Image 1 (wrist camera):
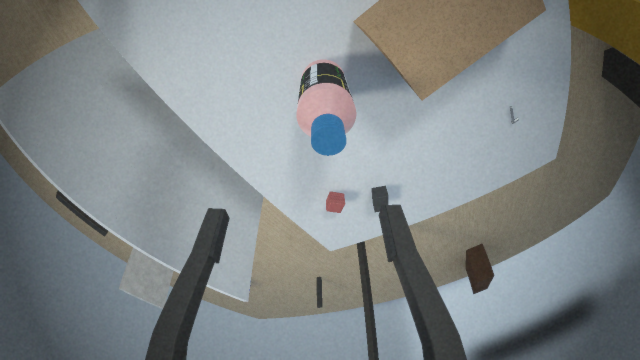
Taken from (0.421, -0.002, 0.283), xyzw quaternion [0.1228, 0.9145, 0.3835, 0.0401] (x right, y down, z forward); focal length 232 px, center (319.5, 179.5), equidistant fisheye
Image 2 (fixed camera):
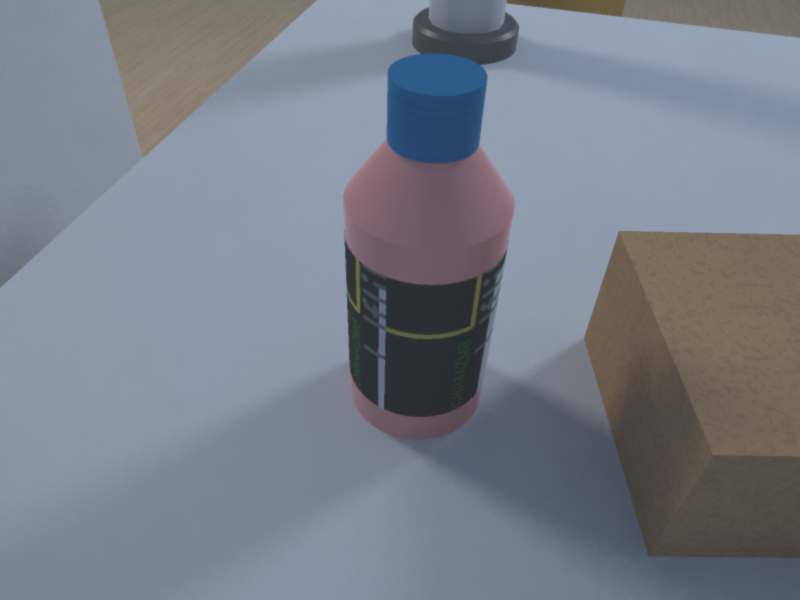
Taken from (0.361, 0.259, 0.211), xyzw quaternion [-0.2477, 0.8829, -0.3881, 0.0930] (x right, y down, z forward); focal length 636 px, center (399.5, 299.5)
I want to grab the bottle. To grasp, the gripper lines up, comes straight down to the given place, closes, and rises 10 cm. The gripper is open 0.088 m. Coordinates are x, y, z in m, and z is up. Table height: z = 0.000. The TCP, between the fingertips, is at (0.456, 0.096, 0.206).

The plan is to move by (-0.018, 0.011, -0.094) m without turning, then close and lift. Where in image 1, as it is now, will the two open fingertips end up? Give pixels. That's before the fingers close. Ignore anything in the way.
(278, 130) and (378, 128)

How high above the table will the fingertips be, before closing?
0.112 m

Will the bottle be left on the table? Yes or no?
No
